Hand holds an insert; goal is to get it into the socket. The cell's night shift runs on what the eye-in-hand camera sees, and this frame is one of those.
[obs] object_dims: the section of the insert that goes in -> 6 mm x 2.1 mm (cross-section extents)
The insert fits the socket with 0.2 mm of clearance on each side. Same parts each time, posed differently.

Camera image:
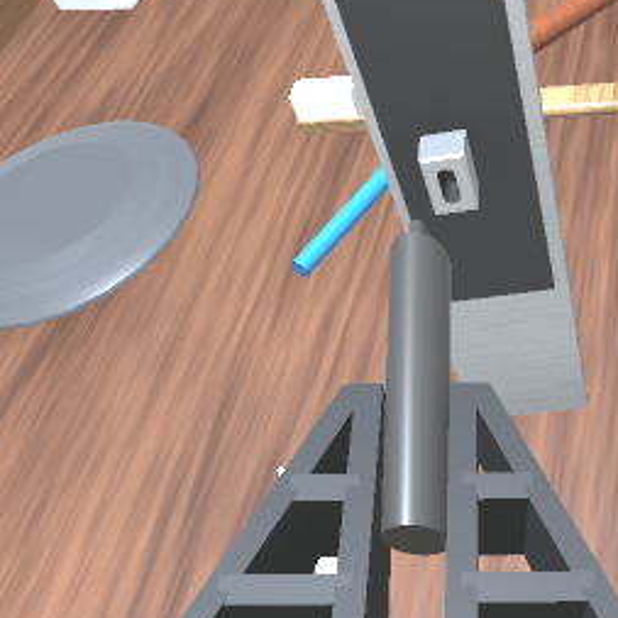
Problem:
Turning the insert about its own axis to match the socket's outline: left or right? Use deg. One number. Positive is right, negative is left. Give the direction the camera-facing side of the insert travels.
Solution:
2
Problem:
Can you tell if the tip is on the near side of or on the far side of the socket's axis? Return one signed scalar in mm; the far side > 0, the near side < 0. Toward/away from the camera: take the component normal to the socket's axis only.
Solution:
-1.0
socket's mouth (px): (449, 186)

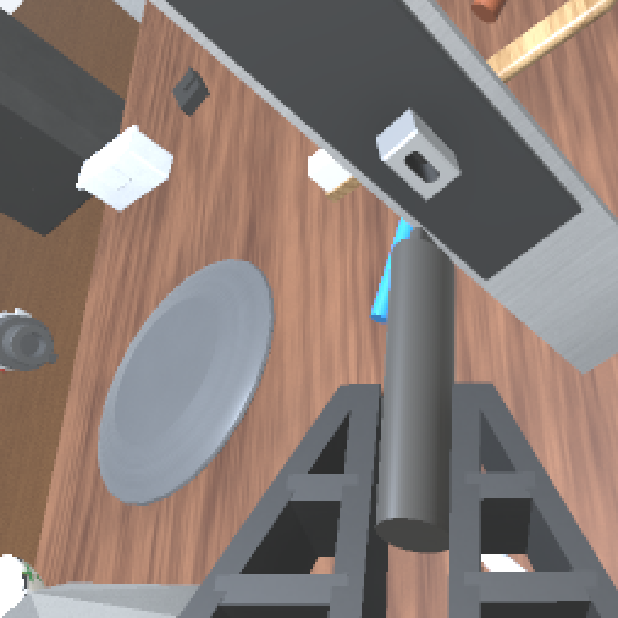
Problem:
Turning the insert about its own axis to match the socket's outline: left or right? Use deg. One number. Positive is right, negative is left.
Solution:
-8
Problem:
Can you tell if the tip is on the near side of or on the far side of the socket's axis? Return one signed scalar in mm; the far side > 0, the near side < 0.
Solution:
3.6
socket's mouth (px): (422, 168)

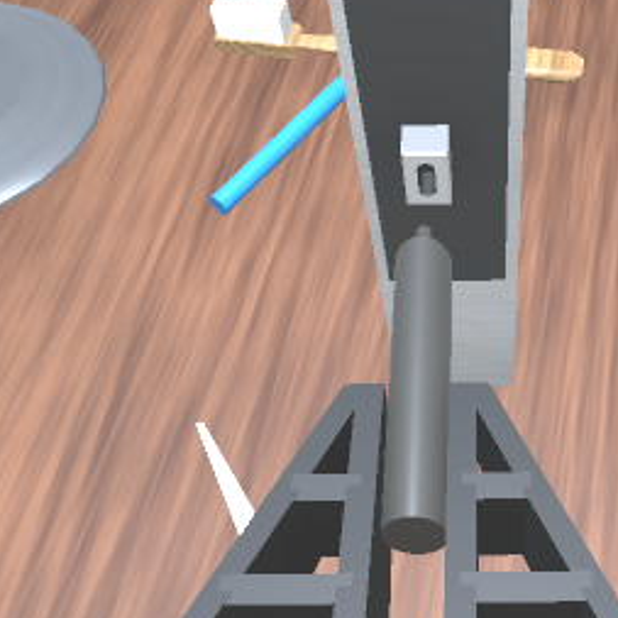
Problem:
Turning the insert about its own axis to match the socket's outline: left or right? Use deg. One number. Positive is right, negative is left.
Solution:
0
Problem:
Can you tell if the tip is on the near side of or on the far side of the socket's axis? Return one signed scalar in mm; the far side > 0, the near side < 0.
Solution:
0.0
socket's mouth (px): (426, 180)

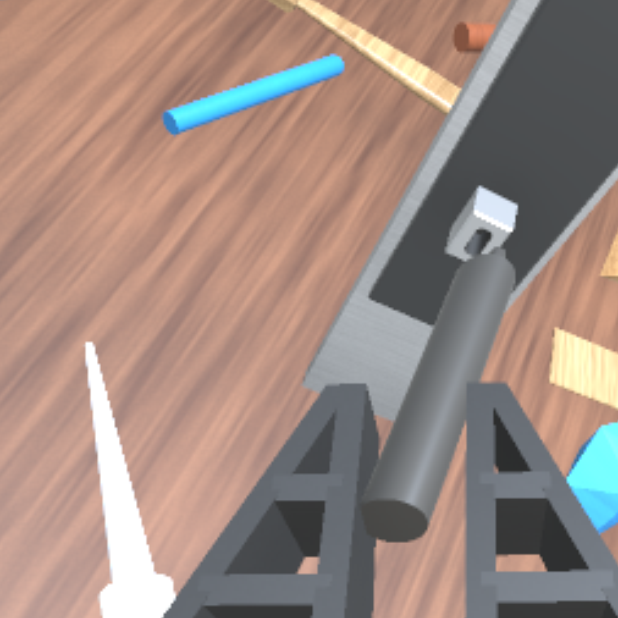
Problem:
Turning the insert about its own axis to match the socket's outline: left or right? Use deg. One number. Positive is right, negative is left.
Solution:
-5
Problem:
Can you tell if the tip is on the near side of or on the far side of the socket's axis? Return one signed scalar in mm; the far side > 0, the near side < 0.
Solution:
-5.6
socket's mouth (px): (478, 242)

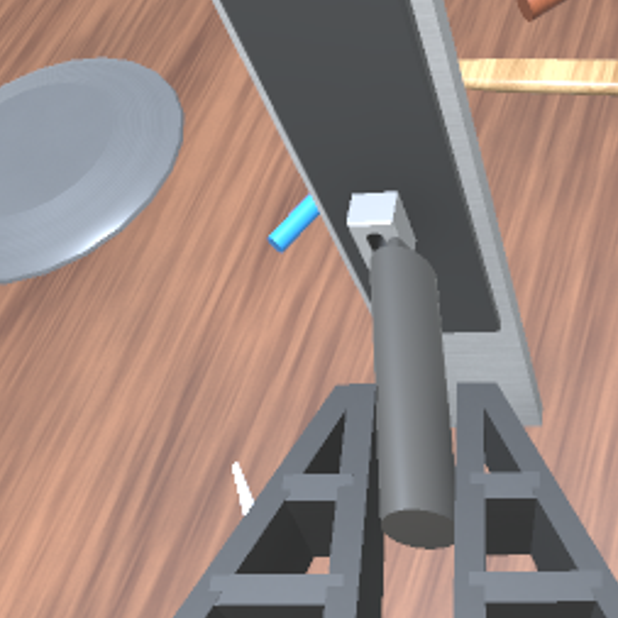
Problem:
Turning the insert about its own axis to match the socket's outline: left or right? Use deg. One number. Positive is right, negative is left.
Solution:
22
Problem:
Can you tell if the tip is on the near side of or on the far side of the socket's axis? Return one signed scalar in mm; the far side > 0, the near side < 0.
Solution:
-1.8
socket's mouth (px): (379, 248)

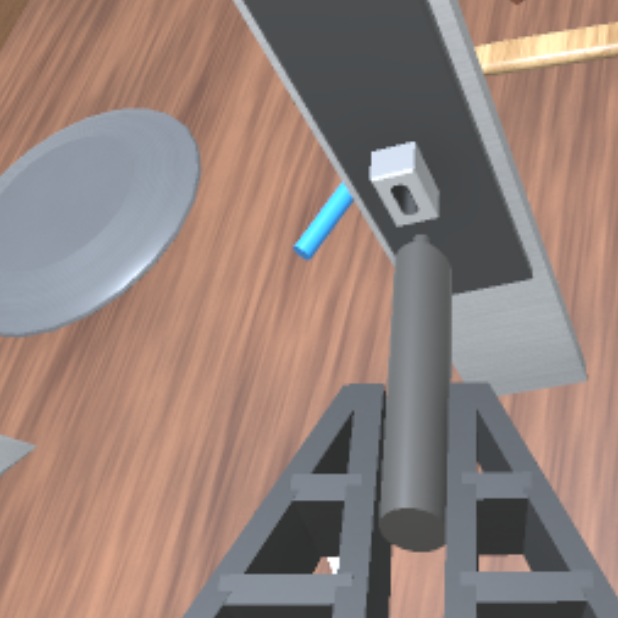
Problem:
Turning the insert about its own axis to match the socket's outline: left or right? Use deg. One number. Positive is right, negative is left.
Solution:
-7
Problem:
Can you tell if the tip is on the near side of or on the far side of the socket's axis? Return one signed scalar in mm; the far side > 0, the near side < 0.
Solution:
0.3
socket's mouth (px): (405, 200)

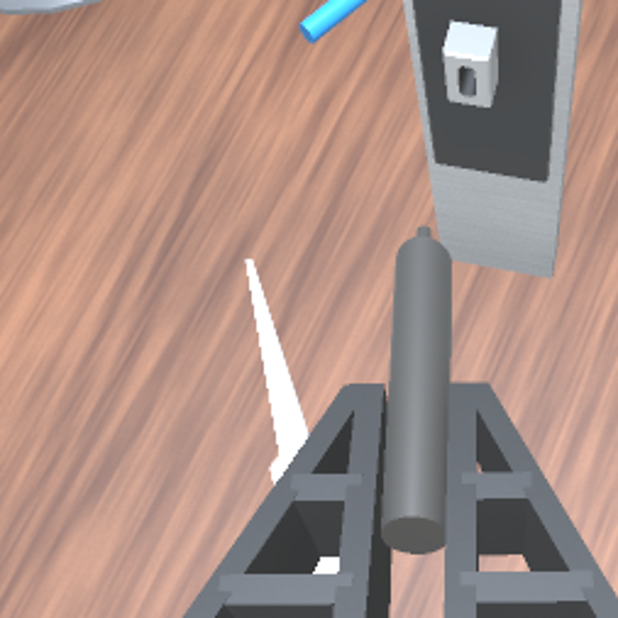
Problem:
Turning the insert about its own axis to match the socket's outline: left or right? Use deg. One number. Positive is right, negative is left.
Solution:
0
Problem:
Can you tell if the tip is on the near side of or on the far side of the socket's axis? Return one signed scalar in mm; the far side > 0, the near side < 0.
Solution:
2.0
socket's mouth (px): (467, 82)

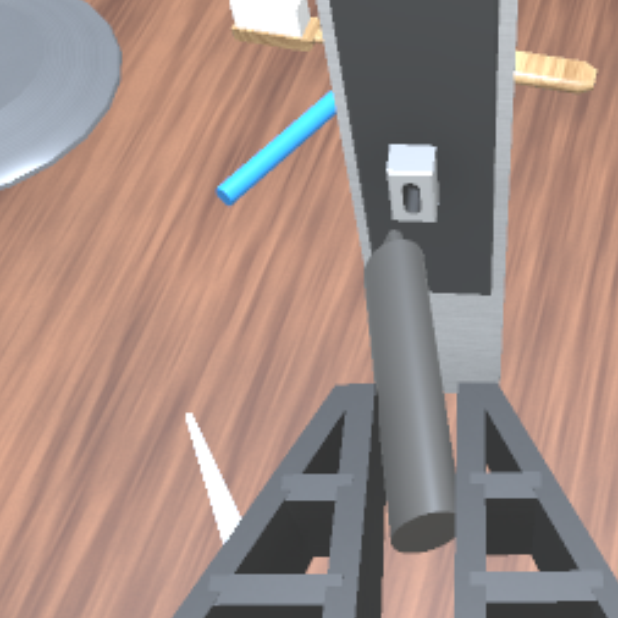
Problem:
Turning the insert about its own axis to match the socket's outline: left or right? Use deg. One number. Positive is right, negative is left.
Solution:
-25
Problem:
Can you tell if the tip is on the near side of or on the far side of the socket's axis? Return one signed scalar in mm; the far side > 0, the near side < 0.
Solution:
-2.3
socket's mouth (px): (411, 198)
